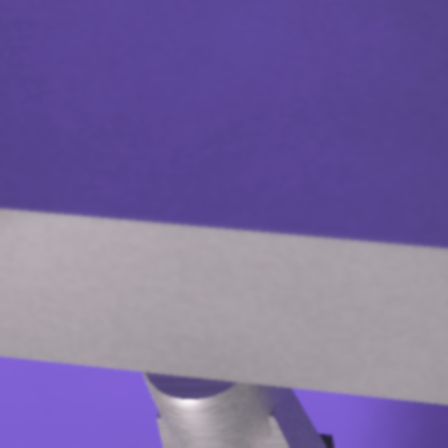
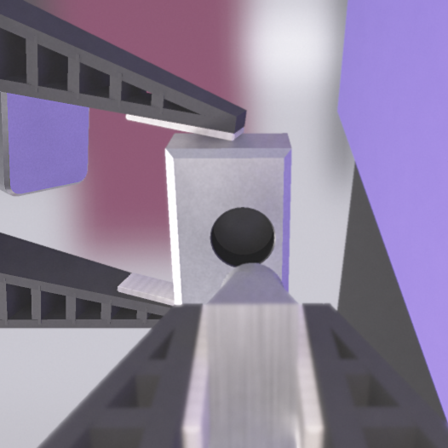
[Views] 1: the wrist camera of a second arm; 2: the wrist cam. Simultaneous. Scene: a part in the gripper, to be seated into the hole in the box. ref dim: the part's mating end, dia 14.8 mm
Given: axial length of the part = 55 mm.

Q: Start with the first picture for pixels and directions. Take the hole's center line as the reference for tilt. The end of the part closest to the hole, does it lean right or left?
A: It leans left.

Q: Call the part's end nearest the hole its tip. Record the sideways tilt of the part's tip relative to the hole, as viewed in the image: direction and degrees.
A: Left, 12.1°

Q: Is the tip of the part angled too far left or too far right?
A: Too far left

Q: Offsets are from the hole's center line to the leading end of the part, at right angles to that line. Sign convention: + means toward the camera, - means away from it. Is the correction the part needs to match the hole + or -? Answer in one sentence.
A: The correction is +.

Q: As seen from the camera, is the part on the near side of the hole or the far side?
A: far

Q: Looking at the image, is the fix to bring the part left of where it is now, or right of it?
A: The fix is to bring it right.

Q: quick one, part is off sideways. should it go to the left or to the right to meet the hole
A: to the right

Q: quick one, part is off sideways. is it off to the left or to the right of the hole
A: to the left

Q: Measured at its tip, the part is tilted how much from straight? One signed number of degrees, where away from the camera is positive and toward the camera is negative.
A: +2.0°
